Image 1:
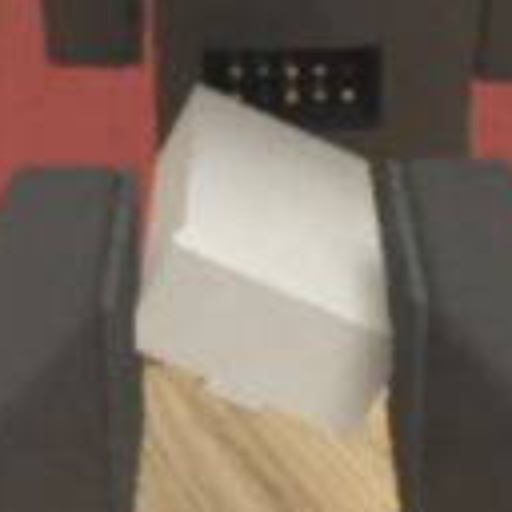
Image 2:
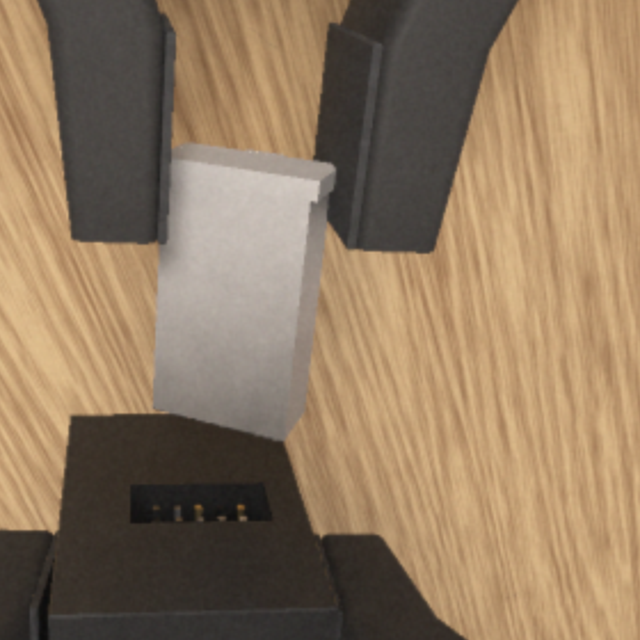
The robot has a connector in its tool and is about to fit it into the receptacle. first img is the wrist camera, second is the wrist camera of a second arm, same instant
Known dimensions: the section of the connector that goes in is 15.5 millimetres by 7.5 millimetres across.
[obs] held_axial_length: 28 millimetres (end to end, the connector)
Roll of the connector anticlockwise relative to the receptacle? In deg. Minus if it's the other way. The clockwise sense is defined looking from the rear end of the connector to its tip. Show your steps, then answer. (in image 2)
Across its tip, its midline runs from (166, 396) to (294, 428)
Matched to the receptacle, that would run from (160, 411) to (296, 413)
So it's rolled about 27° clockwise
Answer: -27

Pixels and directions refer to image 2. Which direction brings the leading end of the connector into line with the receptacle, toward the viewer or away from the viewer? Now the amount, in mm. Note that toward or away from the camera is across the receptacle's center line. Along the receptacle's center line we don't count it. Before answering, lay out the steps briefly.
Image 2: tip at (228, 412), receptacle at (199, 502)
Image 1: tip at (262, 159), receptacle at (292, 90)
Let g be the gap along the axis, d the offset away from image 2's camera, and s the offset to the right in image 2
s ≈ 2.9 mm
In image 2 it looks 10.1 mm out along the axis: 0.84 g + 0.54 d - 0.01 s = 10.1
In image 1 it looks 5.3 mm out along the axis: 0.4 g + 0.9 d - 0.2 s = 5.3
Solving: g = 11.0 mm, d = 1.6 mm
Answer: 1.6 mm toward

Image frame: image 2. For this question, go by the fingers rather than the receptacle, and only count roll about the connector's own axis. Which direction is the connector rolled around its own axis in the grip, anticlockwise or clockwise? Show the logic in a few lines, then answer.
Across its tip, its midline runs from (166, 396) to (294, 428)
Square in the fingers, that would run from (160, 411) to (296, 413)
So it's rolled about 27° clockwise
Answer: Clockwise

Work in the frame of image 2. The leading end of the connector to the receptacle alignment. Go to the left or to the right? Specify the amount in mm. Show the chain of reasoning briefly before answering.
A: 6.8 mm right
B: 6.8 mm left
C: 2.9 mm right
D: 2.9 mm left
Tip at (228, 412), receptacle at (199, 502)
Gap along the axis ≈ 11.0 mm
Pushed straight in, it lands at (224, 495)
Its miss has a component of 24.6 px to the right
Scale that way ≈ 8.56 px/mm
Offset = 24.6 / 8.56 = 2.9 mm
Answer: D

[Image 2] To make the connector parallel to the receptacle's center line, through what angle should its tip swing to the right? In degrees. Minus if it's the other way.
2

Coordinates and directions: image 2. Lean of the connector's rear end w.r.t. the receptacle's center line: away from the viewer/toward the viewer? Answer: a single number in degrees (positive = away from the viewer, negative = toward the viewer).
-1
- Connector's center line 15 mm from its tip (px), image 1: (263, 246)
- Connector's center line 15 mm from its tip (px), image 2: (238, 287)
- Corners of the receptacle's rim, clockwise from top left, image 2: (130, 484), (263, 482), (273, 520), (130, 523)
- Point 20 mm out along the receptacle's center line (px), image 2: (205, 343)
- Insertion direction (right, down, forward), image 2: [-0.03, 0.91, 0.41]
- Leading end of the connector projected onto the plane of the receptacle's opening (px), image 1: (258, 105)
